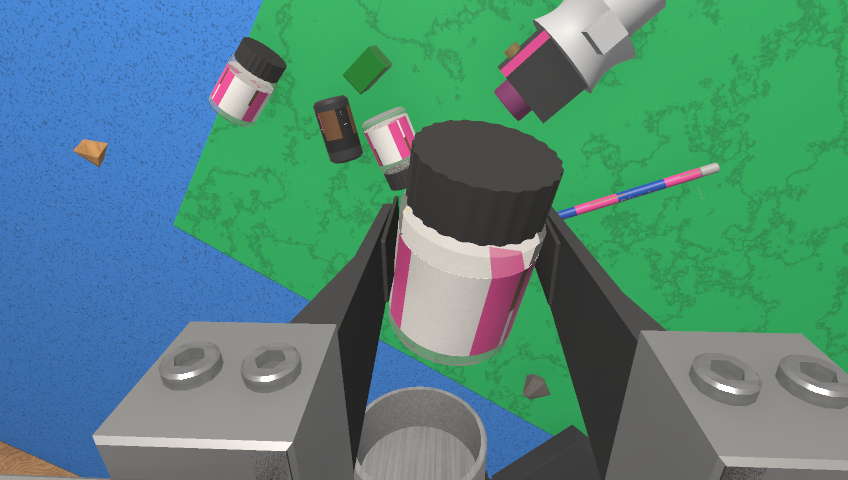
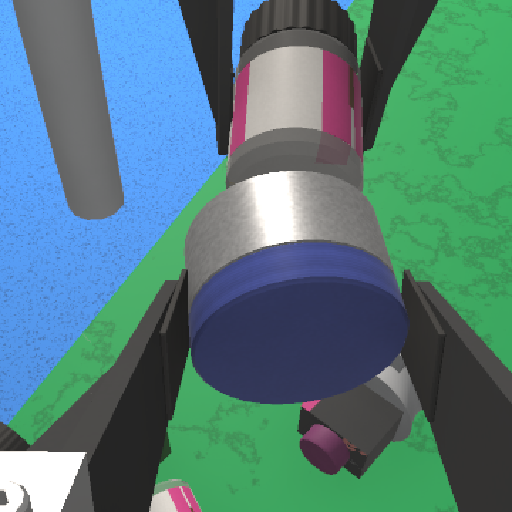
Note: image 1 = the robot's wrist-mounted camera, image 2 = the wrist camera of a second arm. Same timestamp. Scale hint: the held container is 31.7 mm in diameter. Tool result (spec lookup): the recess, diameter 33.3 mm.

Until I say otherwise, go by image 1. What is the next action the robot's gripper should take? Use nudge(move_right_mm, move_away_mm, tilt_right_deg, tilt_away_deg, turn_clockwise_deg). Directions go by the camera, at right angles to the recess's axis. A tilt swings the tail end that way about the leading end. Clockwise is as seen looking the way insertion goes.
nudge(-8.1, -12.6, -8, 12, 0)
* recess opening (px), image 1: (417, 435)
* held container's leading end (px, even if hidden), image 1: (448, 320)
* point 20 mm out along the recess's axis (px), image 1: (416, 376)
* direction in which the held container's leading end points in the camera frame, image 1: [-0.13, 0.79, 0.60]
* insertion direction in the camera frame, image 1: [0.01, 0.90, 0.43]
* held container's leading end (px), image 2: (293, 194)
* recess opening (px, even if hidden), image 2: (281, 245)
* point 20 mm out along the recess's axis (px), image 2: (268, 174)
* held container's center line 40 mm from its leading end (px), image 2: (297, 67)
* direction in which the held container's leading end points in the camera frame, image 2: [-0.06, 0.90, -0.42]
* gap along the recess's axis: 28 mm
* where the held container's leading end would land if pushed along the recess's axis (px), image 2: (313, 287)
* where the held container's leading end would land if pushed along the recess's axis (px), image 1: (447, 399)
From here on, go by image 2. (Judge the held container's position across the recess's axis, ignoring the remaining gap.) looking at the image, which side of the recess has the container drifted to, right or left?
right
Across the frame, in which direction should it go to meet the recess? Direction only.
left
